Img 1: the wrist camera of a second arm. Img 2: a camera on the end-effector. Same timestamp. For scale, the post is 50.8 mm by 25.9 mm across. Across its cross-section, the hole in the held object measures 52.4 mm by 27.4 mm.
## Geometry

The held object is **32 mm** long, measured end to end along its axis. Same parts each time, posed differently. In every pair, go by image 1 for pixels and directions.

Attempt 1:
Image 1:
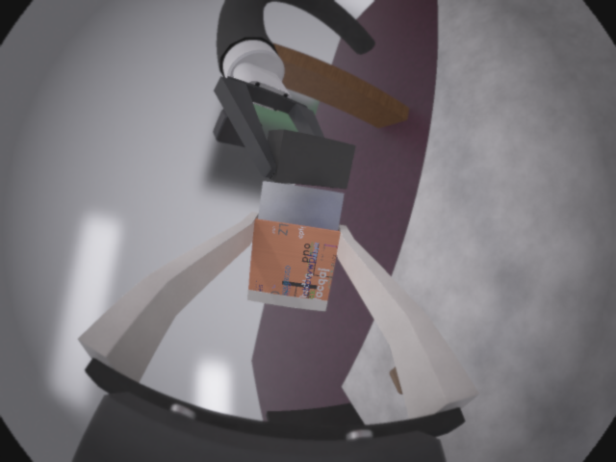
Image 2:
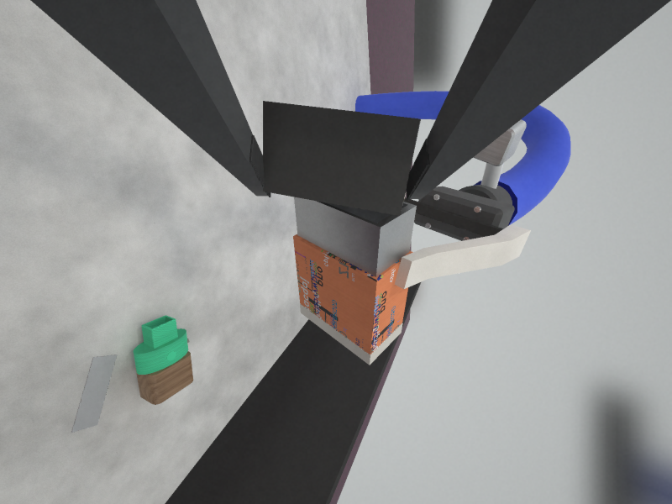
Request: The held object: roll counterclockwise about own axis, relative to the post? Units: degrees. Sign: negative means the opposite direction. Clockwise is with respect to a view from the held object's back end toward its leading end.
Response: 28
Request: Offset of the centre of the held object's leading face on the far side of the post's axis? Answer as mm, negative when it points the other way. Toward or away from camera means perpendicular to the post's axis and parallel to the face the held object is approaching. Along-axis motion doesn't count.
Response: 9
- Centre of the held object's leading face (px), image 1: [304, 181]
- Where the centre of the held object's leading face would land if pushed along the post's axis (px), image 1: [303, 187]

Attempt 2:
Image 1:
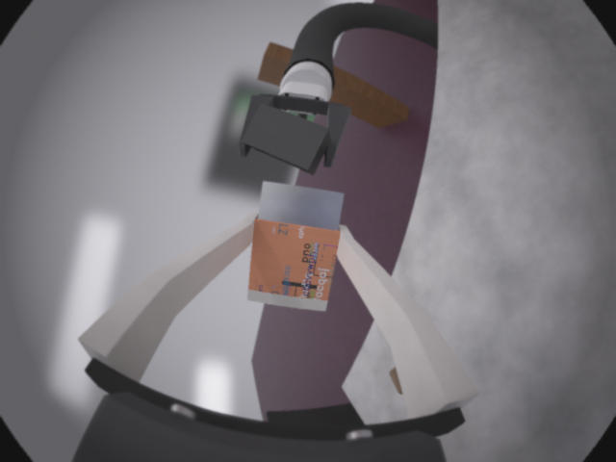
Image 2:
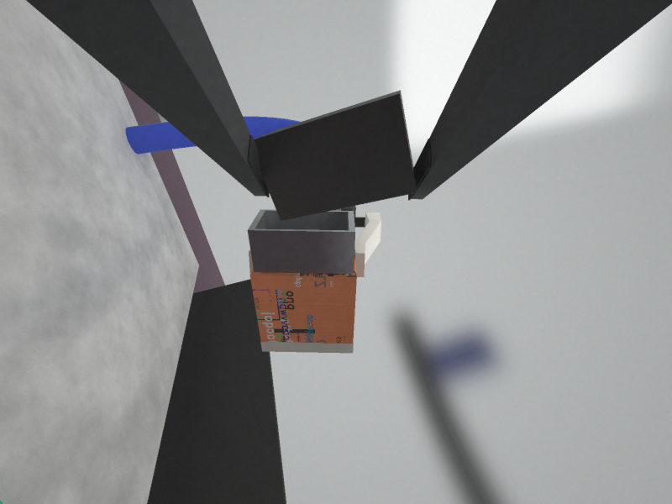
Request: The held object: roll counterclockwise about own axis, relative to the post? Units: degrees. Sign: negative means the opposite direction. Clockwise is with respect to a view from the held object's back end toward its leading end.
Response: -10
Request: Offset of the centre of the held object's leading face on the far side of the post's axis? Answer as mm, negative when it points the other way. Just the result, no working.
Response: 18
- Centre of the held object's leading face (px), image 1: [278, 158]
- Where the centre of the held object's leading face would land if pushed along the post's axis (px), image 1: [274, 183]

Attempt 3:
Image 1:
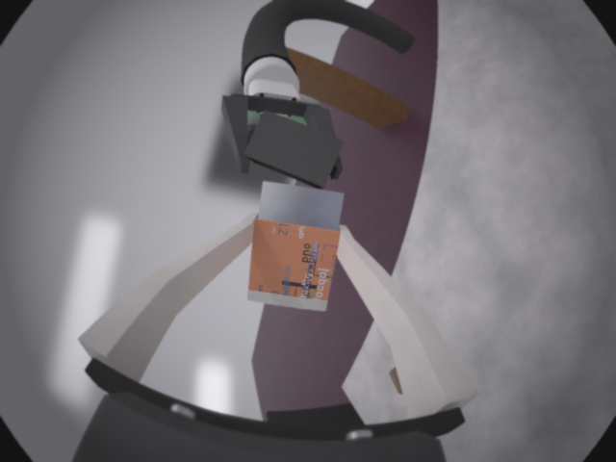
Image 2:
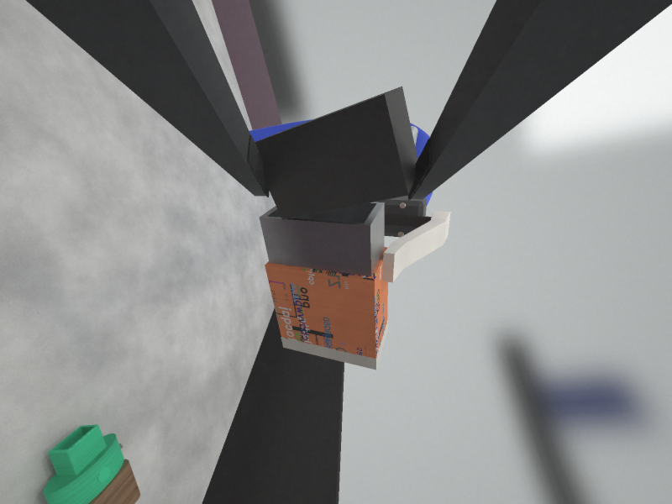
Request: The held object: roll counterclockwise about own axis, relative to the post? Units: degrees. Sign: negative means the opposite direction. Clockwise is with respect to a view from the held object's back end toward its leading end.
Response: -1
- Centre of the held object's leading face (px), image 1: [285, 173]
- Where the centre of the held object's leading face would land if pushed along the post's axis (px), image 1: [283, 184]

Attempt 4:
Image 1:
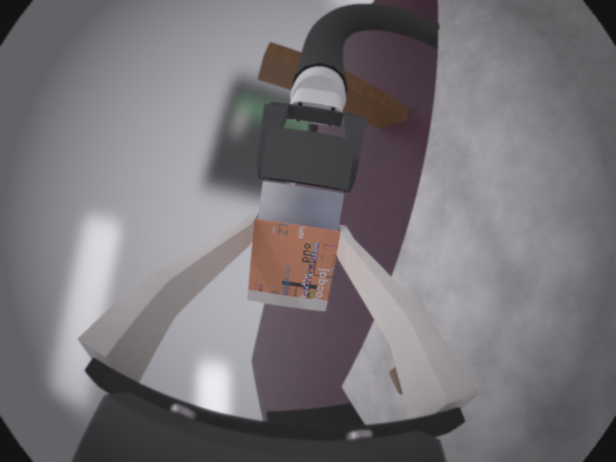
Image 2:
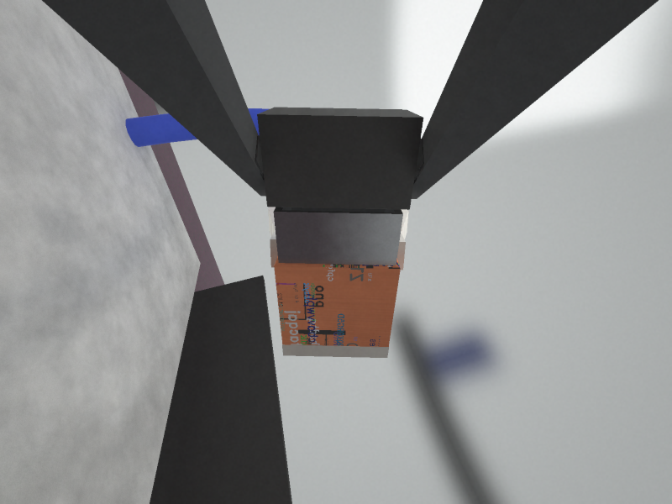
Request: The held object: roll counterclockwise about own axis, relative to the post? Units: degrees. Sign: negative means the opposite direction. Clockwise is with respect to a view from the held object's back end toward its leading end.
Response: 0
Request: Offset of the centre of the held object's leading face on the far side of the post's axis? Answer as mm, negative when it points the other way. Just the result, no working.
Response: 0
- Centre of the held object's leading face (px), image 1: [304, 183]
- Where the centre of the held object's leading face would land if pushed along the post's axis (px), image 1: [303, 187]

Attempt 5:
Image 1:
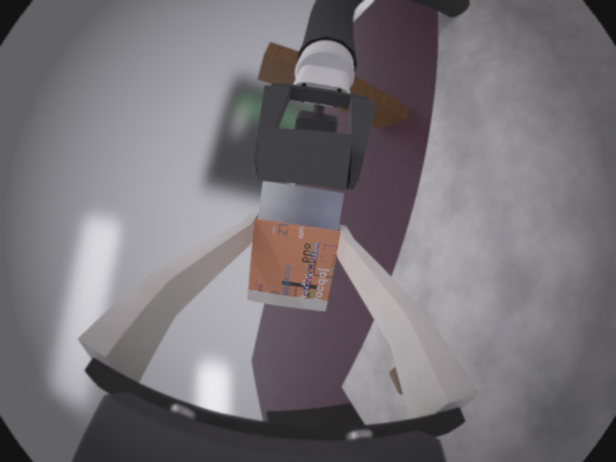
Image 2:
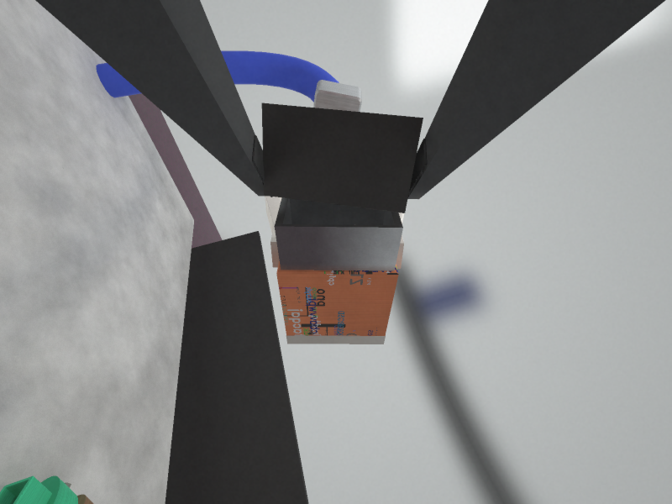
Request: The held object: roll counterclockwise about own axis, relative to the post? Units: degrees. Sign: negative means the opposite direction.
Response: -10
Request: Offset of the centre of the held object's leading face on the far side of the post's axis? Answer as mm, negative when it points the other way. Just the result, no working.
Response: -3
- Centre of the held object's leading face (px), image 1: [305, 179]
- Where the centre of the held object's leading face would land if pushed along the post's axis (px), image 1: [303, 187]
